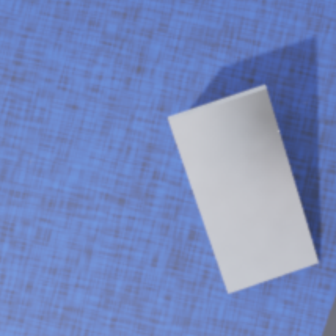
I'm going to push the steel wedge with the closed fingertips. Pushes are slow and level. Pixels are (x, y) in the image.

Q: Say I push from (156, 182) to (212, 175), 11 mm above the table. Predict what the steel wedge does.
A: It slides along with almost no turn.

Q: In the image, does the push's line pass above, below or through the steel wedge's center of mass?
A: Through it

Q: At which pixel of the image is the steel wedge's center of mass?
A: (237, 169)

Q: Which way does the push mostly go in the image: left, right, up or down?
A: right
